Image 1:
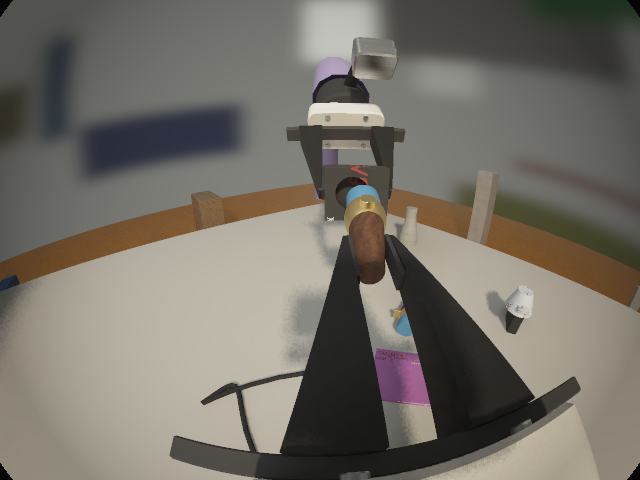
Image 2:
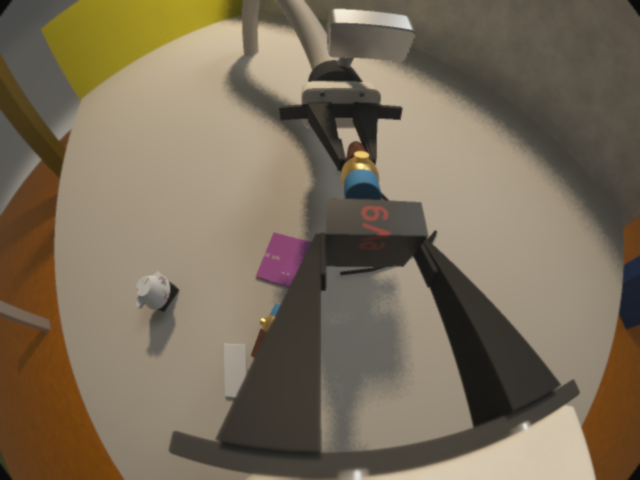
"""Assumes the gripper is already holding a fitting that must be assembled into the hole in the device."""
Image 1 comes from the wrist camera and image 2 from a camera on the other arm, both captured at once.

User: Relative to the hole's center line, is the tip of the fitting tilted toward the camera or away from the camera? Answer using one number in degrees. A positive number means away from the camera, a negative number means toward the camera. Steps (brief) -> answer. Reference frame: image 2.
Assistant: Tip at (363, 197)
50 mm back along its center line: (356, 153)
If it were straight, that would be at (356, 133)
The difference has a component of 17.8 px away from the camera
At about 1.18 px/mm, that's 17.8 / 1.18 = 15.1 mm
Its back end leans asin(15.1 / 50) = 18° that way, so its tip points toward the camera
Final answer: -18
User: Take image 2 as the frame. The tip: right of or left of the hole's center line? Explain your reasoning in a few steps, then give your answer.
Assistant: Tip at (363, 197), hole at (375, 220)
Gap along the axis ≈ 12.6 mm
Pushed straight in, it lands at (365, 220)
Its miss has a component of 10.0 px left
Scale that way ≈ 2.18 px/mm
Offset = 10.0 / 2.18 = 4.6 mm
Final answer: Left
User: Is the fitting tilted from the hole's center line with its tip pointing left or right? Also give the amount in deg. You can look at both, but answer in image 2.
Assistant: Right, 2 deg
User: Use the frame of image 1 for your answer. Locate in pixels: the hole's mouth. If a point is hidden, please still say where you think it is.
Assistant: (352, 193)
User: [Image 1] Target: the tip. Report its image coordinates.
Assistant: (362, 198)
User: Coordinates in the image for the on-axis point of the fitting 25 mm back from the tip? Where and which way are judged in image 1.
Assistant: (366, 225)
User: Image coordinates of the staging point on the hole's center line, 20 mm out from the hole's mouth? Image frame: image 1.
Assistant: (355, 201)
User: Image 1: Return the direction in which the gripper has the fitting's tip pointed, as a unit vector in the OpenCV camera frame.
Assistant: [0.07, -0.66, 0.75]
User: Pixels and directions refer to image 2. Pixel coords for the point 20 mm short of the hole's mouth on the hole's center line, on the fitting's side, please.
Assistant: (371, 186)
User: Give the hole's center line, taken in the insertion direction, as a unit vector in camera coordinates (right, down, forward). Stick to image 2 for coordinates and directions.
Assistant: [-0.02, 0.89, -0.45]
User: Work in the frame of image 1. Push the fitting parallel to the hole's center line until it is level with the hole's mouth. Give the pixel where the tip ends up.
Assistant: (360, 193)
